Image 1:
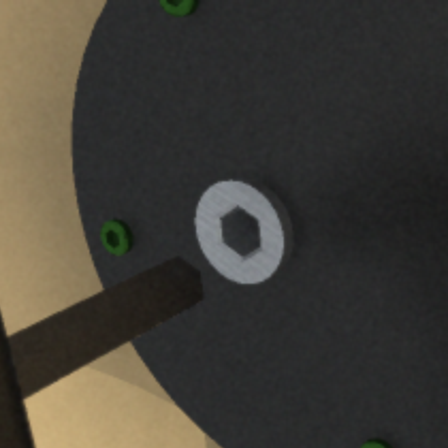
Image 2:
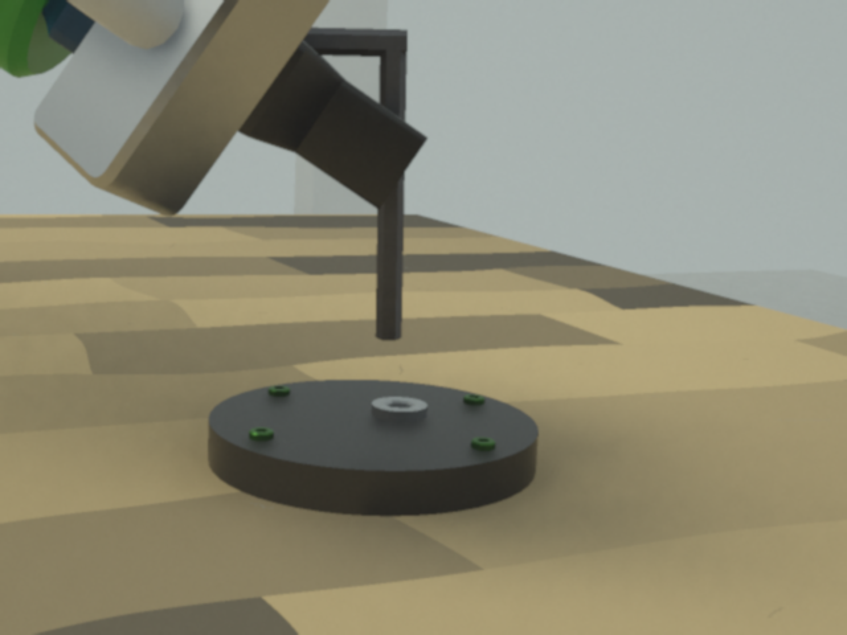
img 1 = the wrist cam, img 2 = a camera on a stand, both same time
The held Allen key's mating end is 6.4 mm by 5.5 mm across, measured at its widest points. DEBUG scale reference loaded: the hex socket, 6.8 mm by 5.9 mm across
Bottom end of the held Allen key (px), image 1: [184, 282]
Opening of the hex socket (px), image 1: [237, 232]
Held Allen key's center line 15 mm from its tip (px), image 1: [97, 326]
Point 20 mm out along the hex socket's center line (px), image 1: [141, 271]
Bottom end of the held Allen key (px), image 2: [388, 338]
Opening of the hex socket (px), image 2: [399, 404]
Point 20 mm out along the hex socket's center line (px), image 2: [403, 324]
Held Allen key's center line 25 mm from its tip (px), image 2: [390, 236]
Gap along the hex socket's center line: 16 mm
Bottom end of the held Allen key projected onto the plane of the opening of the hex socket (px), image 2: [385, 403]
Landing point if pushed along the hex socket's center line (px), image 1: [257, 249]
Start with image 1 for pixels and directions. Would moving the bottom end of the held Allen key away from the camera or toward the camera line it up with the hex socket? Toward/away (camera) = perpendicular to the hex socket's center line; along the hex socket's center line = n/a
Away
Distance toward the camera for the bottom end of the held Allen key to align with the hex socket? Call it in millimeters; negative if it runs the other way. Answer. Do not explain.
-2
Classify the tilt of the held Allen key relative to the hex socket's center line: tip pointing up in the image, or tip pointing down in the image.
Up
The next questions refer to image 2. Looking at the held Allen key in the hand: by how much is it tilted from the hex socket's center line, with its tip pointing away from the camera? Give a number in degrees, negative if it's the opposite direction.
-0.6
